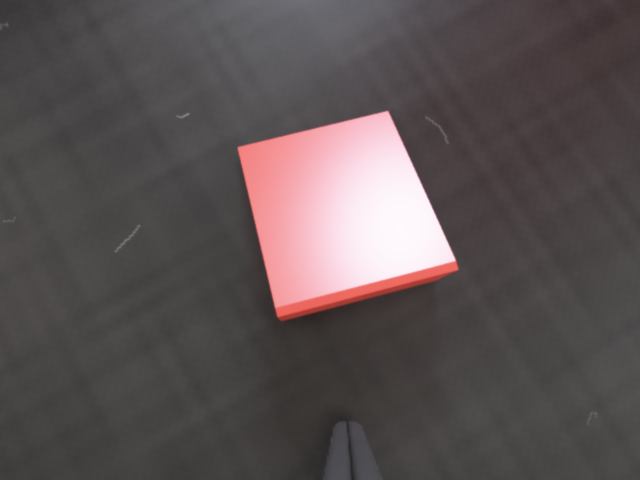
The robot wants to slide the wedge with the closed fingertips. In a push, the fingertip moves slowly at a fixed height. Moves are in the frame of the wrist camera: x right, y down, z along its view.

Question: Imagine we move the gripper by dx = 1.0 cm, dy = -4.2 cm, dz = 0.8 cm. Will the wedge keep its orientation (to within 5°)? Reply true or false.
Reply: false

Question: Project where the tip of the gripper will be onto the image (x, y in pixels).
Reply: [385, 245]

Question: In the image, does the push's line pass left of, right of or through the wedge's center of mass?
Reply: Right of it

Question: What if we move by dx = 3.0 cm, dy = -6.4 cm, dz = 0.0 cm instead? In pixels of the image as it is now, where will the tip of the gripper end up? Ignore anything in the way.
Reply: [475, 149]

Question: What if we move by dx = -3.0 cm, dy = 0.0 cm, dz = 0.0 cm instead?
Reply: [216, 430]
